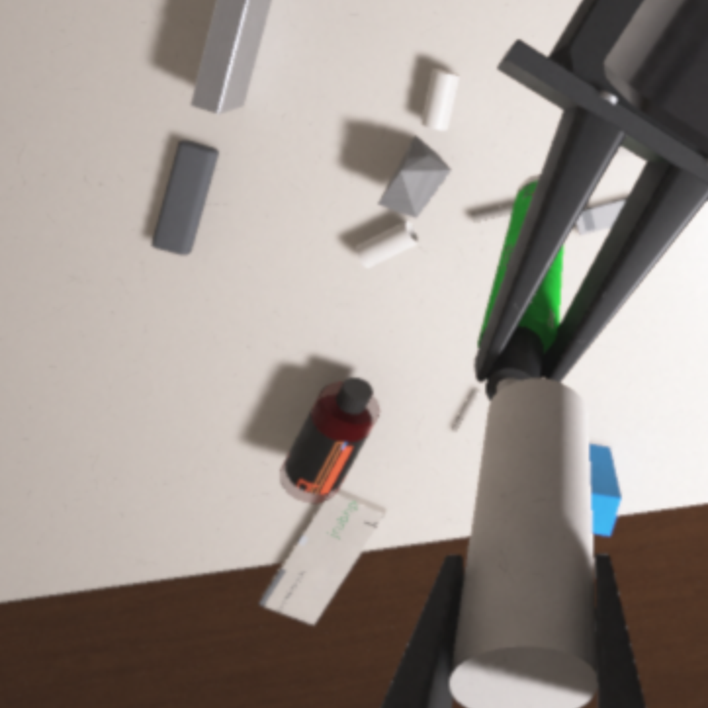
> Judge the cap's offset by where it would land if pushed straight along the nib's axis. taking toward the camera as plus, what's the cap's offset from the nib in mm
+23.9 mm
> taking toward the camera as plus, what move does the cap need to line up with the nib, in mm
-23.9 mm
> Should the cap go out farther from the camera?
Yes
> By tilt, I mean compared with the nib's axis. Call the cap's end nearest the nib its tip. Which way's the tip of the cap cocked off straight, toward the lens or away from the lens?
Toward
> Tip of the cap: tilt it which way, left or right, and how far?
3° to the right
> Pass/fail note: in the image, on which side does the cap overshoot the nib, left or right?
Right
